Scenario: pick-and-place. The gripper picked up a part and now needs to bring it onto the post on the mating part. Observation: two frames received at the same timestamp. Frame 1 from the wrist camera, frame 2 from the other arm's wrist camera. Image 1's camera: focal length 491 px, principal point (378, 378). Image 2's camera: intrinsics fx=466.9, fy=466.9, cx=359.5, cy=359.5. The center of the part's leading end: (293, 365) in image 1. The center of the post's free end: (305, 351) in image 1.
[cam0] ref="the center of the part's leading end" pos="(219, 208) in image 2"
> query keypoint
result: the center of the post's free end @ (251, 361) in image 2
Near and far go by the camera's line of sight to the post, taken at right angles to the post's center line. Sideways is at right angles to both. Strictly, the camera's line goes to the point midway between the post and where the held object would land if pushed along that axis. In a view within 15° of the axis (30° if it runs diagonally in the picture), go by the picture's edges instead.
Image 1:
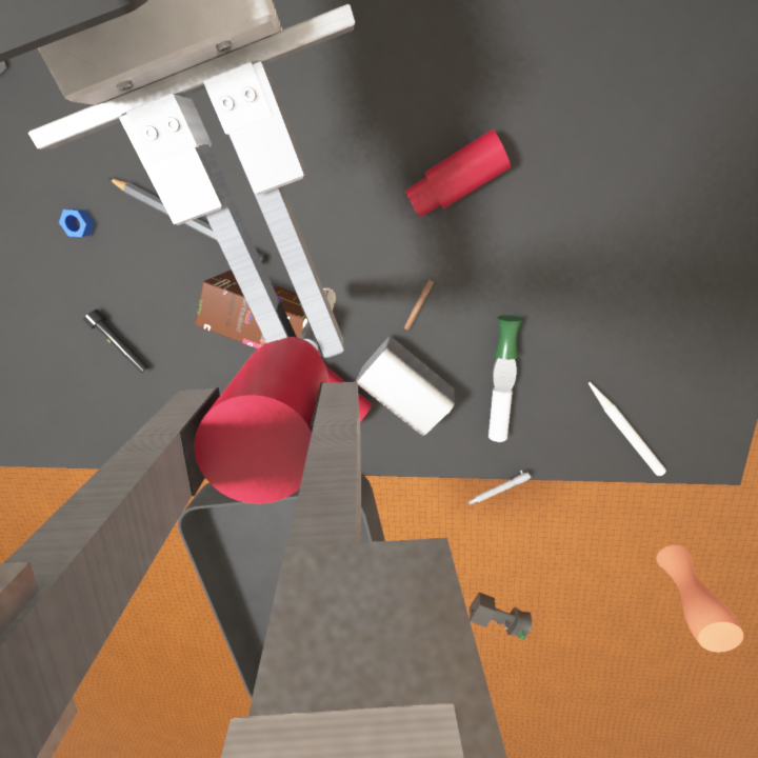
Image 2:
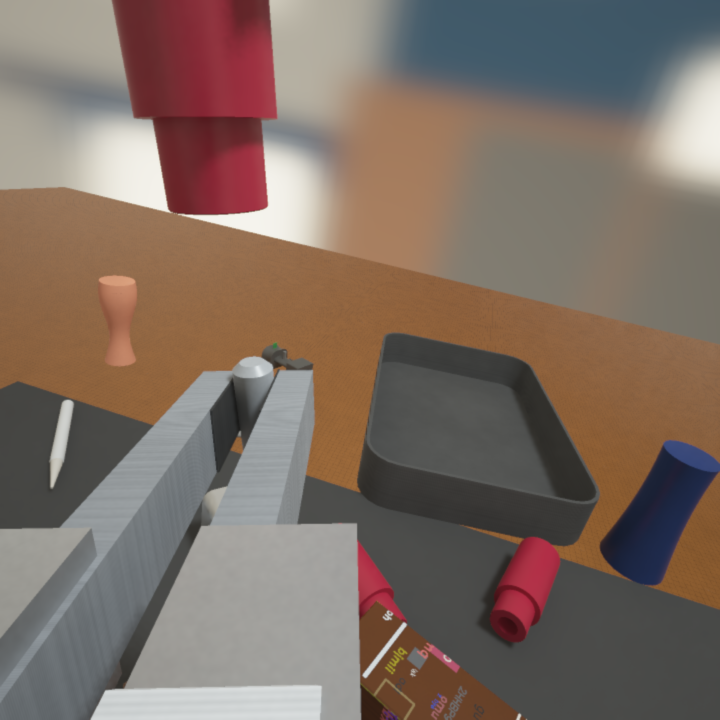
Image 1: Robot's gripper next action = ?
Shift the part 0.22 cm to the right and 0.51 cm further from the camera. Then push it straight on.
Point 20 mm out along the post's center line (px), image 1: (299, 365)
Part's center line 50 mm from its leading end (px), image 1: (267, 423)
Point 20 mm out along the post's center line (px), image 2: (243, 284)
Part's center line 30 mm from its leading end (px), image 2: (197, 33)
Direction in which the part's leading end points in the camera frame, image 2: [0.00, 0.90, 0.43]
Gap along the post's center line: 3.78 cm
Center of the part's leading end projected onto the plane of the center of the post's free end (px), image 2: (240, 371)
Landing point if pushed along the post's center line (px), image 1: (304, 338)

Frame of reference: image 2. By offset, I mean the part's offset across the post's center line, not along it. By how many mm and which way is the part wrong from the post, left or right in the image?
3.1 mm left
